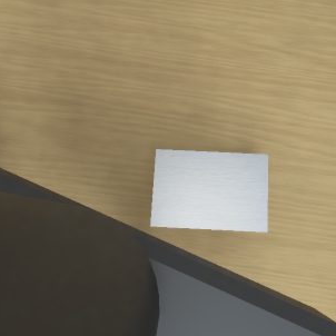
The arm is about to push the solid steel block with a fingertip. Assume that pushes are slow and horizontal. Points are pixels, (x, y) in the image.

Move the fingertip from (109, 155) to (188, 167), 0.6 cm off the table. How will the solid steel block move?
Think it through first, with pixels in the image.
In the image, it goes mostly right.
The center of mass is at (209, 191).
The push's line passes above the center of mass.
Pushing right, above the center of mass, turns it clockwise.
Answer: It slides, and turns clockwise by about 20° (seen from above).
